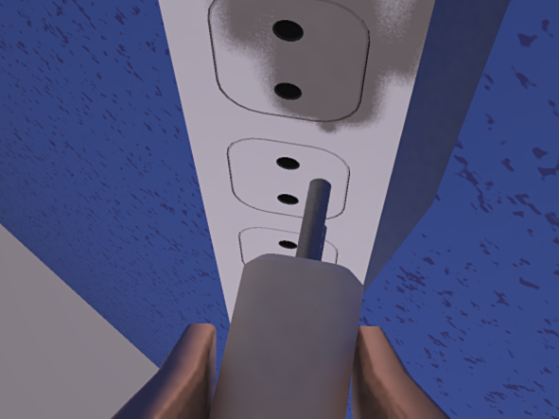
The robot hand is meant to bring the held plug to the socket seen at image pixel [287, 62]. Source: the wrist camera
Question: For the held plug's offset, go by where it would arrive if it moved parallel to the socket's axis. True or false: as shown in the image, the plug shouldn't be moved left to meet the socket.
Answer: False
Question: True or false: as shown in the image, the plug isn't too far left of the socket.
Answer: True
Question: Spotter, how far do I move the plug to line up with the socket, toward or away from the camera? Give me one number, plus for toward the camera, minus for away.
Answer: +18.5 mm
